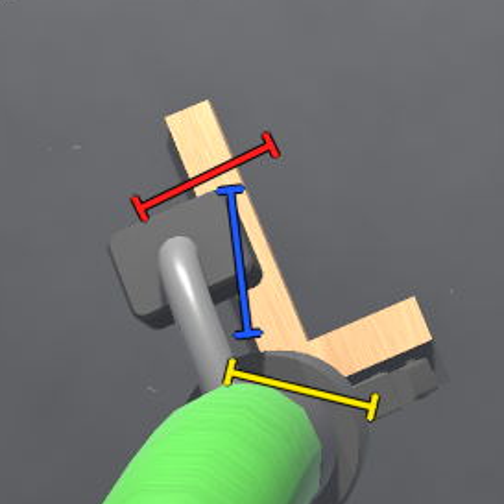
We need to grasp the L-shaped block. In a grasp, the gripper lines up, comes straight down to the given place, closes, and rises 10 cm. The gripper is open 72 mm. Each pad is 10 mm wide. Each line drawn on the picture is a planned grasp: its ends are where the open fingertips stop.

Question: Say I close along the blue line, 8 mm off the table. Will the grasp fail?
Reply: Yes
